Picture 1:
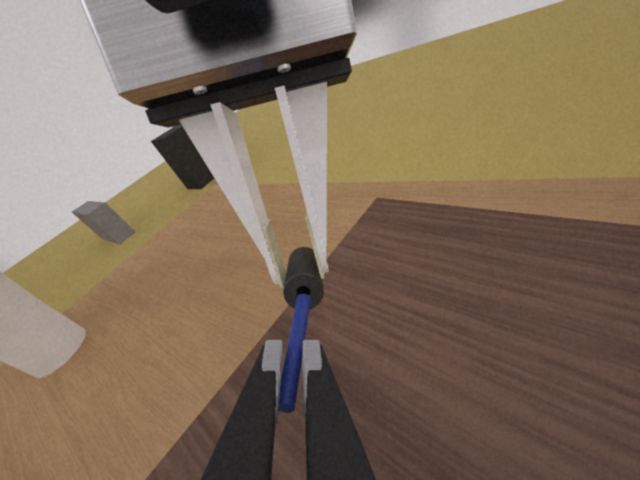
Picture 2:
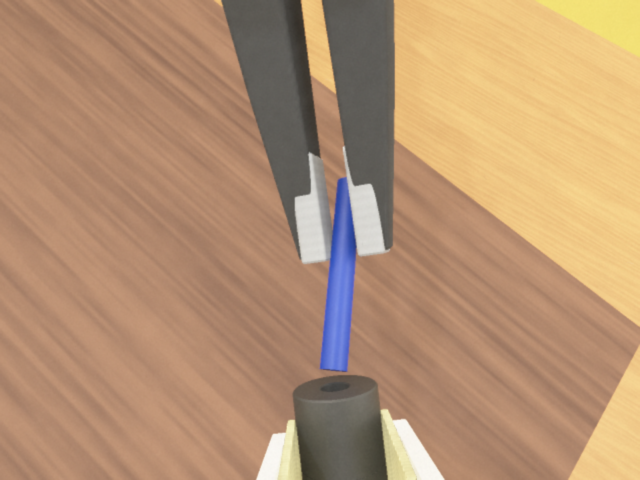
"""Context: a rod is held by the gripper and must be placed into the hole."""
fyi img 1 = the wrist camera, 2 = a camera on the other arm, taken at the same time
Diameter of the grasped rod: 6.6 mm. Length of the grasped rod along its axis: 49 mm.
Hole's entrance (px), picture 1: [303, 292]
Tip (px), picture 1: [304, 298]
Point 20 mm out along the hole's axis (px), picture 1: [303, 314]
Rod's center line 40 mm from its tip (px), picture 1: [289, 381]
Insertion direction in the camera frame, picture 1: [-0.05, -0.28, 0.96]
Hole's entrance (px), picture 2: [334, 386]
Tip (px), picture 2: [333, 370]
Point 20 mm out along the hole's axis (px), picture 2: [325, 301]
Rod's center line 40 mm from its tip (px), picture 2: [346, 214]
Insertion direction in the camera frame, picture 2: [0.11, 0.99, -0.02]
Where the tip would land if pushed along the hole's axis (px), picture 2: [335, 384]
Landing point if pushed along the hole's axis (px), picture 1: [304, 295]
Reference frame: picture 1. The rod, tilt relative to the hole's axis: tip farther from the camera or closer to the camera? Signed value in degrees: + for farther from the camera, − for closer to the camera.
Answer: -20
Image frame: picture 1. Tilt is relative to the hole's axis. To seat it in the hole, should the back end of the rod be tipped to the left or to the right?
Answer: right
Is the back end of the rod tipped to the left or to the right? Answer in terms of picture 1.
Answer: left
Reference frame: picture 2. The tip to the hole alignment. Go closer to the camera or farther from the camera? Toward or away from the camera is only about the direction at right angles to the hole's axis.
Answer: Closer
